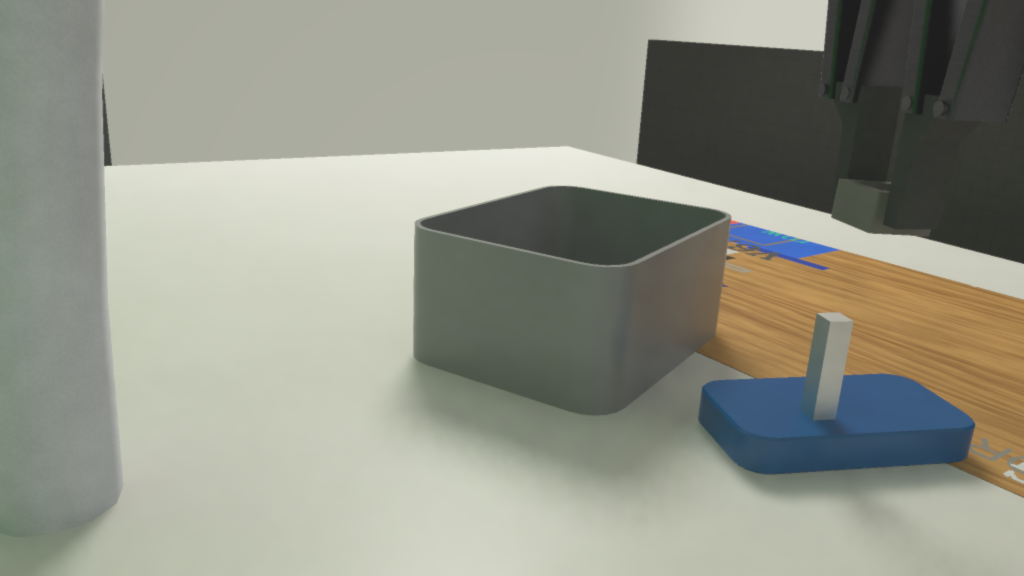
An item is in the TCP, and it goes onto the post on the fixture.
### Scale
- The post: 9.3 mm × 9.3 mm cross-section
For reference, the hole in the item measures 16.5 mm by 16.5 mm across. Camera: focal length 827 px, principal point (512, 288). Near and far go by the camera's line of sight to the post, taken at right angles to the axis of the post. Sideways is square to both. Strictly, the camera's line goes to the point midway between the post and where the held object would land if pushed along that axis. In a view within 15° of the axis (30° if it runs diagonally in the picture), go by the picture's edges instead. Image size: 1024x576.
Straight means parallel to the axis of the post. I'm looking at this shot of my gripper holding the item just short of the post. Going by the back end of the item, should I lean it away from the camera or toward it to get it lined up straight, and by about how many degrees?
Toward the camera, 2°
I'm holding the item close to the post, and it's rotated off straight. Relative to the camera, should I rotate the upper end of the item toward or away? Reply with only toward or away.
toward
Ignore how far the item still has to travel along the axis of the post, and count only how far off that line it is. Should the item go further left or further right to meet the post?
left
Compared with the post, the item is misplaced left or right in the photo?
Right
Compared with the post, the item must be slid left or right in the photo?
Left
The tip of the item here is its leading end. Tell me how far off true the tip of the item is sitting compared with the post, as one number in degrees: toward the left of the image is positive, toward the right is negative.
2°
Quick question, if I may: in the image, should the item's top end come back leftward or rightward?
It should come back 2° leftward.
